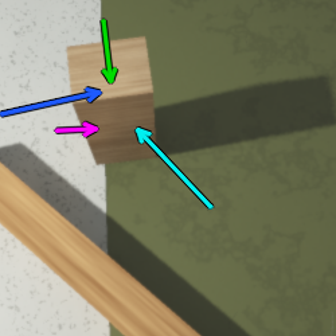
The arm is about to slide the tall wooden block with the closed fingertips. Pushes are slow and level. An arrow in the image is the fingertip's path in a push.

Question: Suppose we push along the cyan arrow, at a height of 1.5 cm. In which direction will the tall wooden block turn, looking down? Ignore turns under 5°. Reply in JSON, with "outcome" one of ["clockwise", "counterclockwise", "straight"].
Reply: {"outcome": "counterclockwise"}
